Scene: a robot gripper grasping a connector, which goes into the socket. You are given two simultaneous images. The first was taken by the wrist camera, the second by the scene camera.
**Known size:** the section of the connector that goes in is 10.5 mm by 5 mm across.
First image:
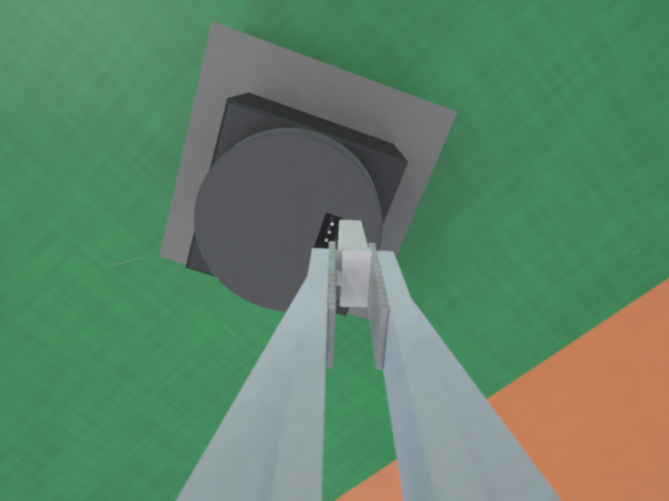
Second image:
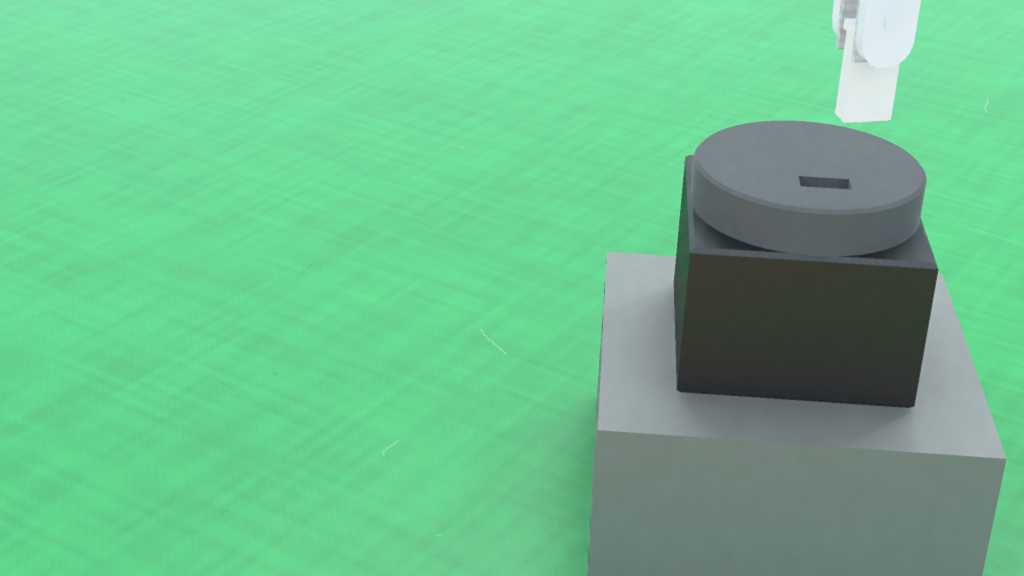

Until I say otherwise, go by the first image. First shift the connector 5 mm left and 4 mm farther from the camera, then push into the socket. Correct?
Not yet. Turn the connector 17° clockwise, as seen from its back end. Then make that move, and guide it straight in.
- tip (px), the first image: (348, 240)
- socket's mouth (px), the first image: (329, 234)
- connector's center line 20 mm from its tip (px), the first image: (354, 276)
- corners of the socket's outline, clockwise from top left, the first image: (325, 212), (345, 218), (332, 254), (313, 248)
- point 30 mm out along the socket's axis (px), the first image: (328, 280)
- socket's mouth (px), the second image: (825, 182)
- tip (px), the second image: (862, 118)
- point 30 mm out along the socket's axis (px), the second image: (842, 52)
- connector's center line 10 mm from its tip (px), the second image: (869, 73)
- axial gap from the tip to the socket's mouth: 17 mm
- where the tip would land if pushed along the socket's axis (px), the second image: (852, 190)
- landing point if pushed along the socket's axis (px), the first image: (346, 219)
